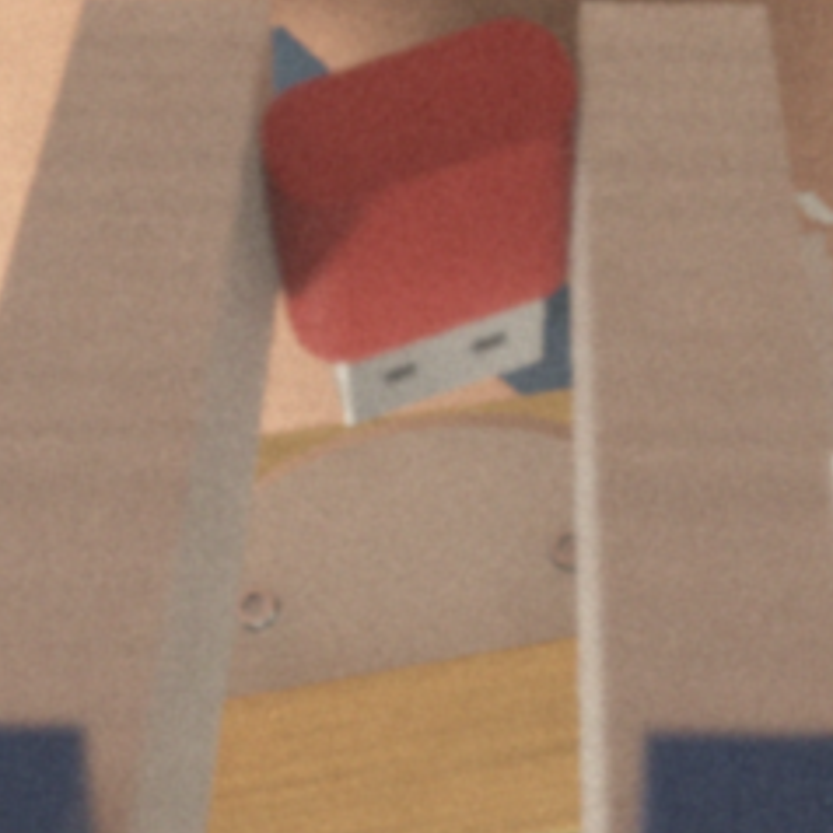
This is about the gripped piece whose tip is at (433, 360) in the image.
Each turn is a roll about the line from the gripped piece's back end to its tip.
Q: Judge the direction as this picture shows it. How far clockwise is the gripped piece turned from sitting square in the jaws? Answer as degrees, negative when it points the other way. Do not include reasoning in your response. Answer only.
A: -21
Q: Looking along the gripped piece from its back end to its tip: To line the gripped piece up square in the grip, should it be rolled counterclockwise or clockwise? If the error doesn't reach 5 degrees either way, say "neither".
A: clockwise
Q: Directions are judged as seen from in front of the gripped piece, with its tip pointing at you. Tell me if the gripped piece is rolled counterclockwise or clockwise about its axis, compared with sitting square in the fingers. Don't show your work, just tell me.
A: clockwise
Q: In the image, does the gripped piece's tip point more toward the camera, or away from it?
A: away
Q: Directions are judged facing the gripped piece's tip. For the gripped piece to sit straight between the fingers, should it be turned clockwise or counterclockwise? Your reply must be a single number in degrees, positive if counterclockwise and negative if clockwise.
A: 21
